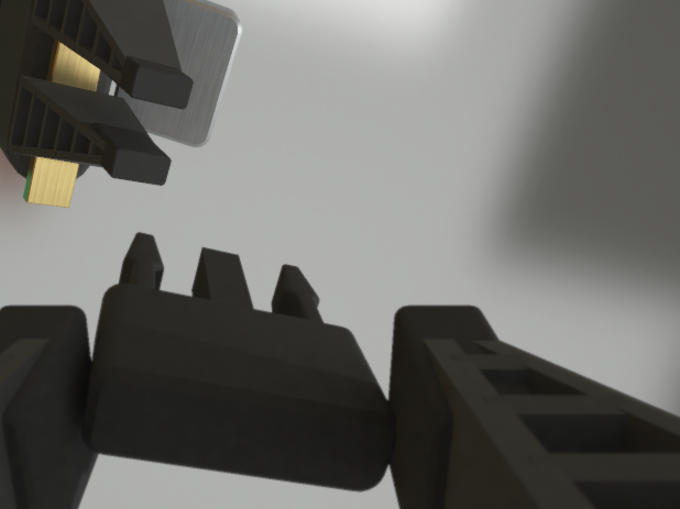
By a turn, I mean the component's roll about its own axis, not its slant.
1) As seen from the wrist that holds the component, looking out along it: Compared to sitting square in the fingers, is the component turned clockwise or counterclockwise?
Clockwise
